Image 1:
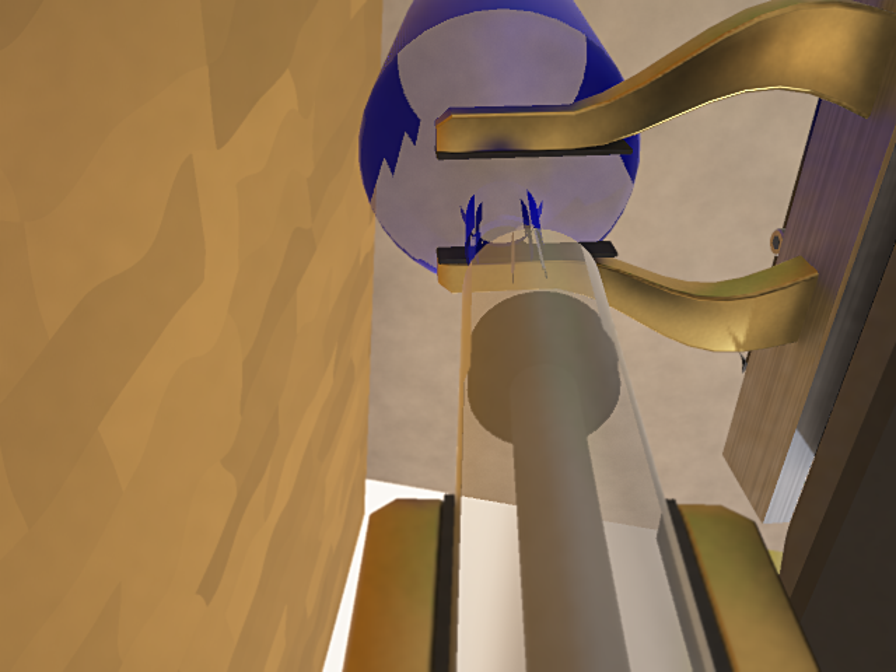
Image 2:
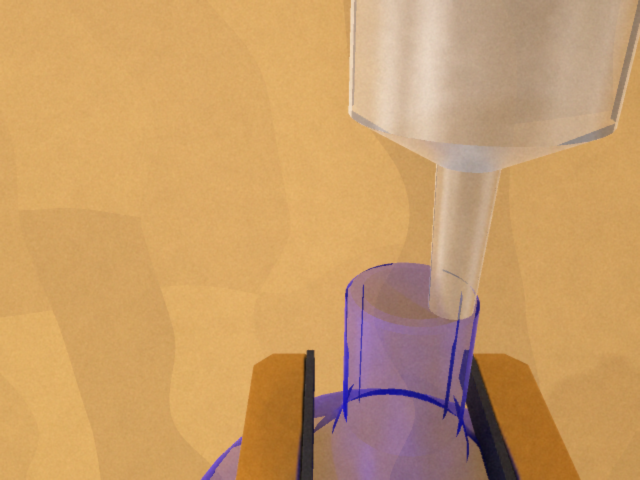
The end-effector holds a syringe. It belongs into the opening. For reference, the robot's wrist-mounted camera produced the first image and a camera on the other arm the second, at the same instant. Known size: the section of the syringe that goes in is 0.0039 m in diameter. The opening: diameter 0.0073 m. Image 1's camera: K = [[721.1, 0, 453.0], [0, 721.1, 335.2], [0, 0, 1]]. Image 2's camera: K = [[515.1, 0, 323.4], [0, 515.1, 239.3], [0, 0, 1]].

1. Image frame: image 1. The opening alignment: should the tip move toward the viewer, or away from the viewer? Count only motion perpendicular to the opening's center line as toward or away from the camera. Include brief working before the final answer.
Image 1: tip at [524, 236], opening at [504, 252]
Image 2: tip at [450, 307], opening at [411, 291]
Let g be the gap along the axis, d the offset away from image 1's camera, and s the offset to the right in image 1
s ≈ 2.7 mm
In image 1 it looks -1.8 mm out along the axis: 0.46 g + 0.89 d - 0.03 s = -1.8
In image 2 it looks -0.8 mm out along the axis: 0.86 g - 0.16 d - 0.48 s = -0.8
Solving: g = 0.2 mm, d = -2.0 mm
So: Away
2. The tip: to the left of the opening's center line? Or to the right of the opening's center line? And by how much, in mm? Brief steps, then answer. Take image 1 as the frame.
Tip at [524, 236], opening at [504, 252]
Gap along the axis ≈ 0.2 mm
Pushed straight in, it lands at [524, 236]
Its miss has a component of 21.6 px to the right
Scale that way ≈ 8.12 px/mm
Offset = 21.6 / 8.12 = 2.7 mm
So: Right, 2.7 mm
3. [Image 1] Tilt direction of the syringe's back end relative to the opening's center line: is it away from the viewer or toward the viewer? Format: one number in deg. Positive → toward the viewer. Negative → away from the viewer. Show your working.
If it were straight, the syringe would be seen about 26° from end-on
It's seen about 26° from end-on
Its back end leans 26 - 26 = 0°
So: 0
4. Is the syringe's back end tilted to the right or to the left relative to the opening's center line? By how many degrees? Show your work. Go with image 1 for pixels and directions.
Tip at [524, 236]
50 mm back along its center line: [566, 575]
If it were straight, that would be at [566, 575]
The difference has a component of 0.0 px to the right
At about 15.53 px/mm, that's 0.0 / 15.53 = 0.0 mm
Its back end leans asin(0.0 / 50) = 0° that way
So: 0 degrees
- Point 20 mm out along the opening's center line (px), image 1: [510, 343]
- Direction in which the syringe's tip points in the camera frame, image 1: [0.03, -0.55, 0.83]
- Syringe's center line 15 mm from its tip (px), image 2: [478, 84]
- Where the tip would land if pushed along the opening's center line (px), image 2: [450, 308]
